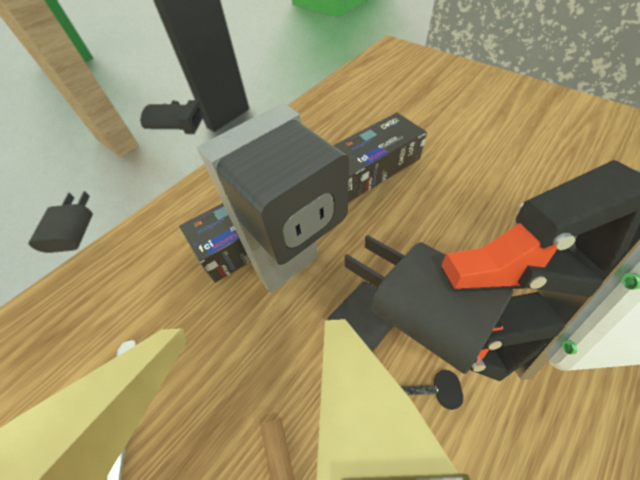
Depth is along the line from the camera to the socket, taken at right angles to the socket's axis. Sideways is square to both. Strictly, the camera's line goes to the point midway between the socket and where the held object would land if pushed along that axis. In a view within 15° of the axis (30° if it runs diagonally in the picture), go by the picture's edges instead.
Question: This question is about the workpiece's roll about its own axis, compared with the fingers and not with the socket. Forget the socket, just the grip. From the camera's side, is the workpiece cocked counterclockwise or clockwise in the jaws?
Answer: counterclockwise
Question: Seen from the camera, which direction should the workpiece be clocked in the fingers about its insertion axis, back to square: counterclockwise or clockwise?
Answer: clockwise
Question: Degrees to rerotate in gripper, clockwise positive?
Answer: +10°
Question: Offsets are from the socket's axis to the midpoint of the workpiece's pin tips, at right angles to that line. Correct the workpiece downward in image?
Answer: Yes
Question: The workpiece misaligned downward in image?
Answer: No
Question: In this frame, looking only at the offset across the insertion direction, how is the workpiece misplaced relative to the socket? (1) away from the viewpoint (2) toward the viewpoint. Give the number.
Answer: 1
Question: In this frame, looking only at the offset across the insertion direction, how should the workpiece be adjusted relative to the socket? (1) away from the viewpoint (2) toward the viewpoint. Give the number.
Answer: 2
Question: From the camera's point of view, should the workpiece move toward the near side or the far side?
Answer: Toward the near side.
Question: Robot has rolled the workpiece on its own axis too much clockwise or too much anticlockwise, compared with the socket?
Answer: clockwise
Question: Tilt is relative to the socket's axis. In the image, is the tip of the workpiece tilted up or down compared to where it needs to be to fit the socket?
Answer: down
